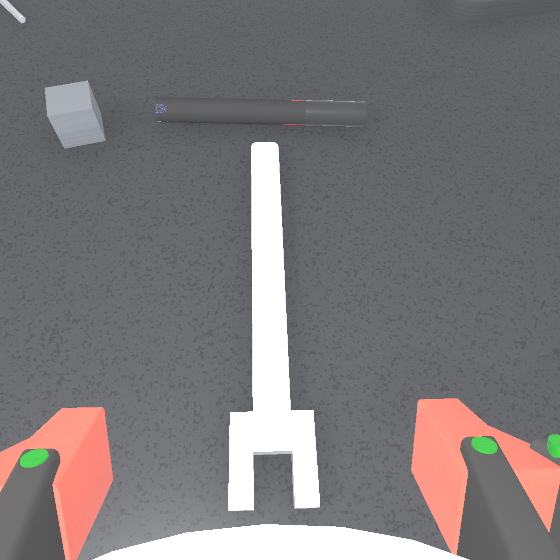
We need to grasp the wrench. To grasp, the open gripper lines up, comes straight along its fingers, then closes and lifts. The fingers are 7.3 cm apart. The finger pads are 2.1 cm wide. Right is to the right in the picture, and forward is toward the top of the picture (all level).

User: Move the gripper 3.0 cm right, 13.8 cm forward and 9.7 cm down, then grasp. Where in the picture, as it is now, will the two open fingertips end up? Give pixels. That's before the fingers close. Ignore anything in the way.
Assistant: (257, 217) and (383, 216)

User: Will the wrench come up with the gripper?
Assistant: No.

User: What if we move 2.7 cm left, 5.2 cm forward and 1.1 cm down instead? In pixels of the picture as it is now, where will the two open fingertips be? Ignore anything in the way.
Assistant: (60, 274) and (295, 271)

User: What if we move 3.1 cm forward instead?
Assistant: (130, 323) and (398, 318)

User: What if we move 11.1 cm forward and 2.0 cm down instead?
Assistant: (176, 154) and (360, 154)

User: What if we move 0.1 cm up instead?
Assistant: (107, 444) and (415, 435)

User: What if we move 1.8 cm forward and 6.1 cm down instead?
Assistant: (167, 418) and (360, 413)

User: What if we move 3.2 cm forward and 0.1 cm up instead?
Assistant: (129, 320) and (398, 315)
